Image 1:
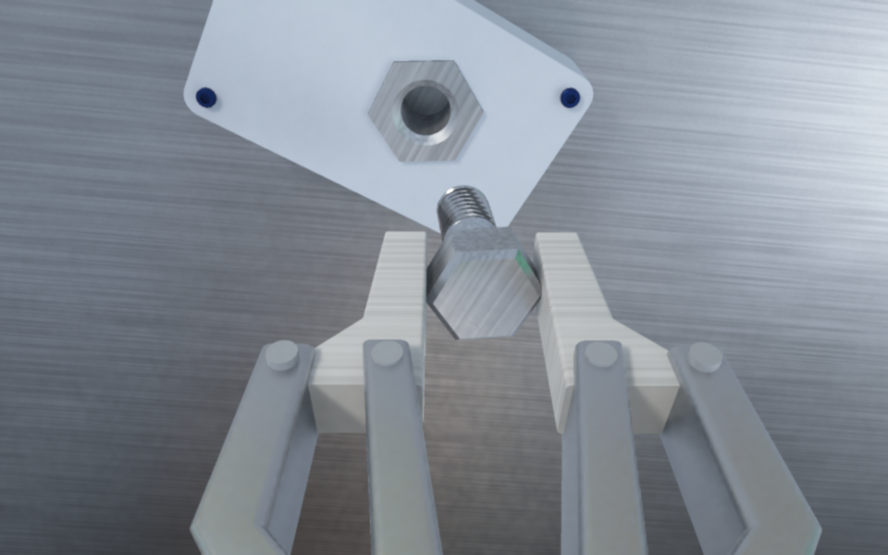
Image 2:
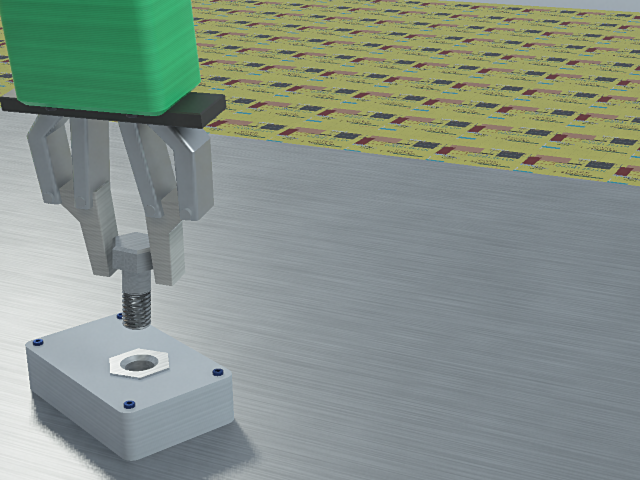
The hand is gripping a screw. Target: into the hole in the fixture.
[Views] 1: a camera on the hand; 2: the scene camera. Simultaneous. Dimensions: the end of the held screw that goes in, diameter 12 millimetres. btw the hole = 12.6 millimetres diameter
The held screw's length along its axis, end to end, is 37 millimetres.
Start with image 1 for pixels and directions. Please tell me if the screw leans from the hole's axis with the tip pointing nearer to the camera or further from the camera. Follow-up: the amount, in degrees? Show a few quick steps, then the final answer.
Tip at x=462, y=208
30 mm back along its center line: x=481, y=279
If it were straight, that would be at x=467, y=279
The difference has a component of 1.2 px further from the camera
At about 4.61 px/mm, that's 1.2 / 4.61 = 0.3 mm
Its tail end leans asin(0.3 / 30) = 1° that way, so its tip points nearer to the camera
Final answer: 1° nearer
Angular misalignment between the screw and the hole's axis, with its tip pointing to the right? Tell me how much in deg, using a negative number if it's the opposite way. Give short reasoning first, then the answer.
Tip at x=462, y=208
30 mm back along its center line: x=481, y=279
If it were straight, that would be at x=467, y=279
The difference has a component of 13.9 px to the right
At about 5.44 px/mm, that's 13.9 / 5.44 = 2.6 mm
Its tail end leans asin(2.6 / 30) = 5° that way, so its tip points to the left
Final answer: -5
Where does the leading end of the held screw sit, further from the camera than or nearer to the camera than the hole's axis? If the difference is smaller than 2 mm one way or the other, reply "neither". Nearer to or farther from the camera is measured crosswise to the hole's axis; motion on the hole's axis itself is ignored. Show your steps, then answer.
Image 1: tip at x=462, y=208, hole at x=425, y=113
Image 2: tip at x=136, y=323, hole at x=139, y=362
Let g be the gap along the axis, d the offset away from image 1's camera, and s the offset to the right in image 1
s ≈ 8.6 mm
In image 1 it looks 19.8 mm out along the axis: 0.3 g + 0.95 d - 0.09 s = 19.8
In image 2 it looks 15.7 mm out along the axis: 0.9 g - 0.37 d - 0.22 s = 15.7
Solving: g = 25.2 mm, d = 13.7 mm
Final answer: further
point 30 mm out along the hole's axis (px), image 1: x=422, y=158
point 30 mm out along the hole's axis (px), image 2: x=134, y=297
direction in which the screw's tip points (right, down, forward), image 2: [-0.06, 0.92, 0.38]
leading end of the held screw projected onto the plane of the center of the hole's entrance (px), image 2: x=141, y=379
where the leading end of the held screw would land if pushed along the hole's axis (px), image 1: x=459, y=165
